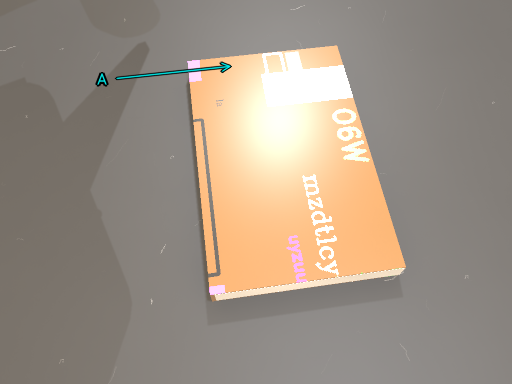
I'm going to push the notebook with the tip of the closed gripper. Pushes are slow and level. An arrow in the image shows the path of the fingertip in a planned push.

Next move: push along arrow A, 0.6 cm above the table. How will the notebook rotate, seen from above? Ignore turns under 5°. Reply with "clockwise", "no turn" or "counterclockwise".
clockwise
